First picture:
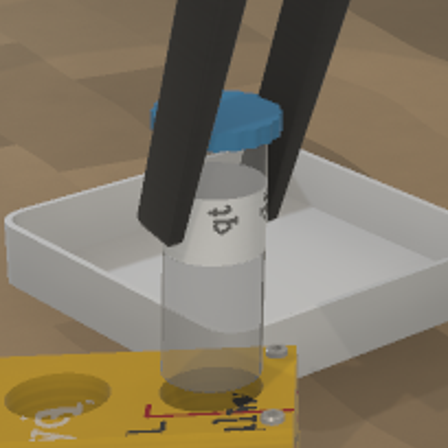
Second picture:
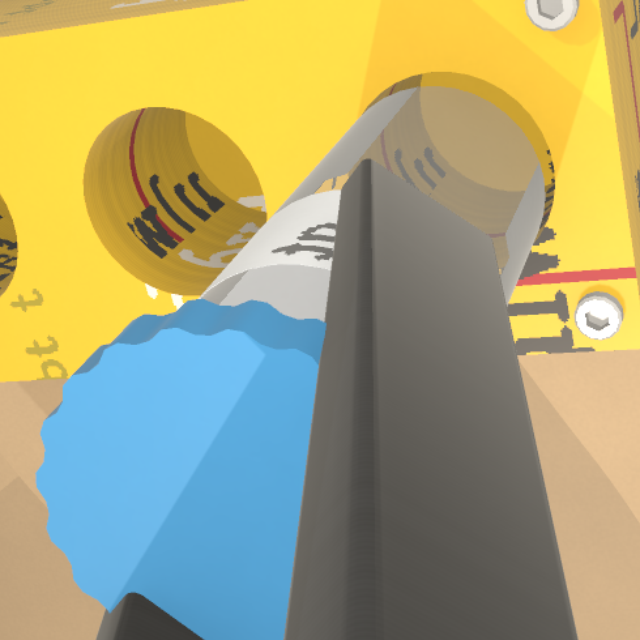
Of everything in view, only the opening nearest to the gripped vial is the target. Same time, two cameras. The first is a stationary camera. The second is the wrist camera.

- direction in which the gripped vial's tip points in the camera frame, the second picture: [0.23, -0.45, 0.86]
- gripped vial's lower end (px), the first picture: [211, 372]

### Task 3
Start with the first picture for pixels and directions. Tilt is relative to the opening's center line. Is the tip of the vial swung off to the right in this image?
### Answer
No.

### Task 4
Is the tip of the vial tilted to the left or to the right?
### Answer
The tip is tilted to the left.
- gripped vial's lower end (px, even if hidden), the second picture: [440, 188]
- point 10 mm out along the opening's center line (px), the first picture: [210, 356]
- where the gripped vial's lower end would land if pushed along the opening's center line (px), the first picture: [212, 388]
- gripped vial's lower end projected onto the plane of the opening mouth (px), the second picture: [450, 175]
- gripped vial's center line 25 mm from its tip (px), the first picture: [213, 290]
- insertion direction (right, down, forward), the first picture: [-0.04, 0.95, 0.30]
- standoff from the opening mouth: 5 mm
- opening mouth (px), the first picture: [211, 388]
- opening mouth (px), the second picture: [449, 177]

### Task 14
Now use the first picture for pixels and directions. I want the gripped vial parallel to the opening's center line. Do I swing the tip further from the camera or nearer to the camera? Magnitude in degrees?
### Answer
1 deg nearer
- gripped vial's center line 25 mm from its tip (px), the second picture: [392, 264]
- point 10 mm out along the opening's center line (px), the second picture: [428, 204]
